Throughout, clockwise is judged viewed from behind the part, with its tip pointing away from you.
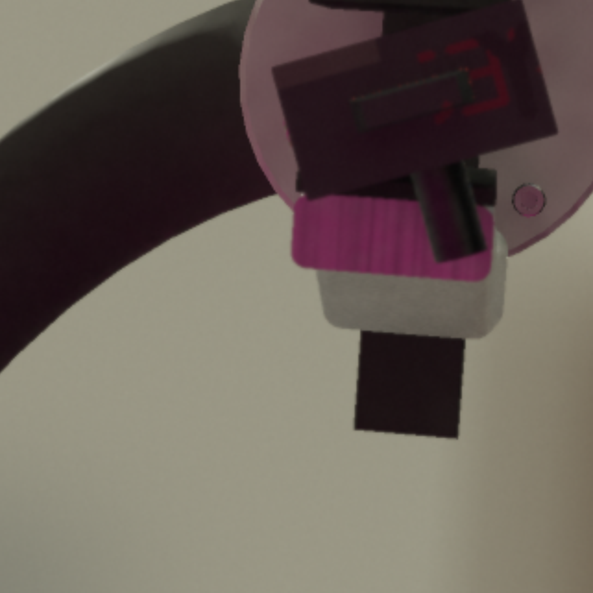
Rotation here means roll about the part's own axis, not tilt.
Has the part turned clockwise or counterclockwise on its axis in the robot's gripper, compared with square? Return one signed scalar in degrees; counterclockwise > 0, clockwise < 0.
-19
